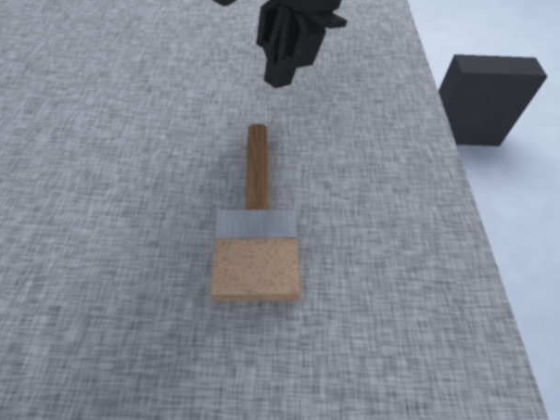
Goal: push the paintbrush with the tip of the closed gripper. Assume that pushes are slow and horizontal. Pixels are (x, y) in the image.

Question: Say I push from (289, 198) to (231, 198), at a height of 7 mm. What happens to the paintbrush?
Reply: It slides, and turns counterclockwise by about 30° (seen from above).
